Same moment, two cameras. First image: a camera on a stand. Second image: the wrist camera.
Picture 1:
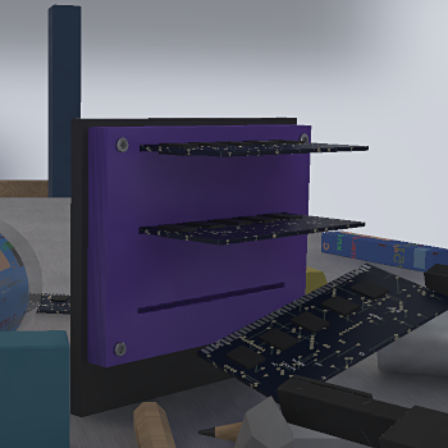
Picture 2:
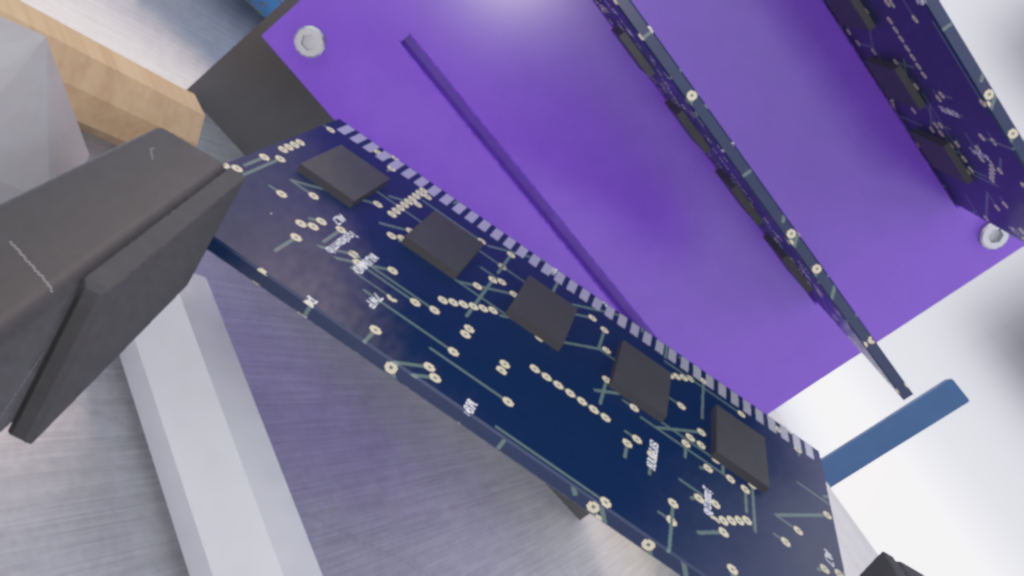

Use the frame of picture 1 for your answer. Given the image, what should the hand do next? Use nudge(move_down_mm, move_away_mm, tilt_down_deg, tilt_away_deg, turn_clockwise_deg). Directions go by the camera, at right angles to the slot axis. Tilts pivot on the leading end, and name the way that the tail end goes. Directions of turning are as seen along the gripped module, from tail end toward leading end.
nudge(1.4, 0.4, -11, 6, 19)
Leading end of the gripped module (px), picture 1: (285, 306)
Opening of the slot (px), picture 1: (216, 297)
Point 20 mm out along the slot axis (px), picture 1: (258, 305)
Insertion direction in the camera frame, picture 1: [-0.72, -0.12, 0.68]
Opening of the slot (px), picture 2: (557, 226)
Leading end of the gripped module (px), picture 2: (577, 289)
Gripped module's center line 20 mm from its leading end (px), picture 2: (551, 348)
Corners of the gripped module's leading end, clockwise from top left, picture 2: (350, 125), (808, 443), (800, 451), (345, 135)
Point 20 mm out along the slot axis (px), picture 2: (563, 265)
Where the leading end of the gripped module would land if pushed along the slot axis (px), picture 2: (563, 221)
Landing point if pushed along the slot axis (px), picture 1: (216, 293)
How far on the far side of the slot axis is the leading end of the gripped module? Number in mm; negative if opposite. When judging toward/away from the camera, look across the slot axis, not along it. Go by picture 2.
-1
